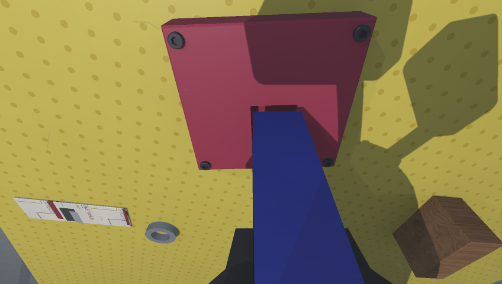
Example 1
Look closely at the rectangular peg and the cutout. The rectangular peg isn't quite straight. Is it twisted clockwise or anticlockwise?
clockwise
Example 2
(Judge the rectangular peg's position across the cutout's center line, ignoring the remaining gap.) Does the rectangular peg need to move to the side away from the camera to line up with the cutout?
Yes
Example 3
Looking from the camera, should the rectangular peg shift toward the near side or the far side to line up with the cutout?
Far side
